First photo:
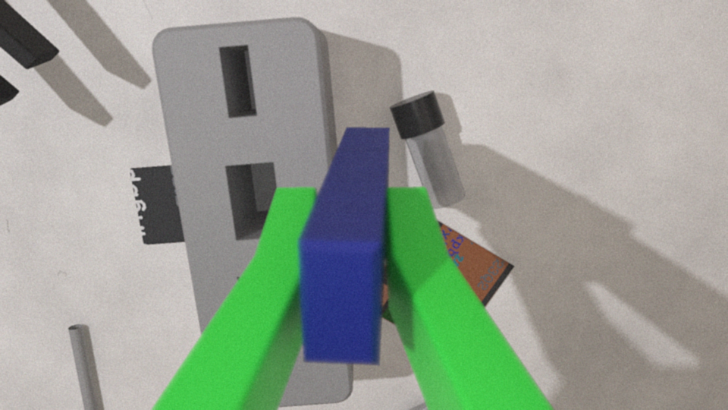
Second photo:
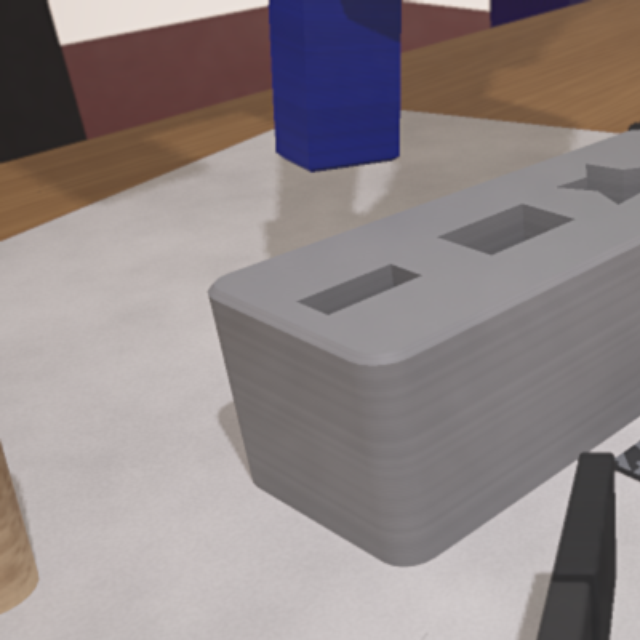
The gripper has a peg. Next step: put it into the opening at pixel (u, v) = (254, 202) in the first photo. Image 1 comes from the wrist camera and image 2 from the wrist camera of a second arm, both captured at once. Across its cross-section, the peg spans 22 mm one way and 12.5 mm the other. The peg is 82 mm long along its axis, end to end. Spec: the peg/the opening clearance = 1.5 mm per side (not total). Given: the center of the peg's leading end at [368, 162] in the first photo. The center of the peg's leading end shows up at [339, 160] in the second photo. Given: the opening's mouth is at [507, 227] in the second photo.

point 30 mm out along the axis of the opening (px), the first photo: [232, 229]
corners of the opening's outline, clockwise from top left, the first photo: [225, 165], [273, 161], [282, 237], [236, 240]
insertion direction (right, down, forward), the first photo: [-0.01, -0.25, 0.97]
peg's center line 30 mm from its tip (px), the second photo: [336, 13]
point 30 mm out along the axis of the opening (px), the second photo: [497, 81]
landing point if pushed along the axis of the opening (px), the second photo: [346, 204]
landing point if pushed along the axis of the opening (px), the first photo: [367, 157]
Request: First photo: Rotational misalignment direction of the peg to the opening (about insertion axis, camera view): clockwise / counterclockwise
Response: clockwise
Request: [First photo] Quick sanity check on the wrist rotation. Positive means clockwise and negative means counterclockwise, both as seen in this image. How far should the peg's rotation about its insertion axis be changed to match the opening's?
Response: -5°
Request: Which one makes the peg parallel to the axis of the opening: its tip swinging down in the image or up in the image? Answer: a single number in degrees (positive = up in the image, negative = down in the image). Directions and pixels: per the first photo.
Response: -6
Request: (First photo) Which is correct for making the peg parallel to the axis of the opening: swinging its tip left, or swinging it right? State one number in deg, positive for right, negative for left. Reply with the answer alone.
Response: -4
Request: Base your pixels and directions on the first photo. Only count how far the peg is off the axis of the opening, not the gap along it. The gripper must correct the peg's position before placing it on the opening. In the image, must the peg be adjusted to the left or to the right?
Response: To the left
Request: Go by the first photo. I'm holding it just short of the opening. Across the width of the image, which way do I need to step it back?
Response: To the left.
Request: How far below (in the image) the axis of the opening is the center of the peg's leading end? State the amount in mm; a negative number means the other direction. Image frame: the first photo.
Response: -15
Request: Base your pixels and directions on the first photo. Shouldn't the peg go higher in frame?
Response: No
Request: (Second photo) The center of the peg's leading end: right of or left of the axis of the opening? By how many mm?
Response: left, 33 mm
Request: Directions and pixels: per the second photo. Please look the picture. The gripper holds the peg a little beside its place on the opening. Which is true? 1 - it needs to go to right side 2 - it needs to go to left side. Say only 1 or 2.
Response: 1
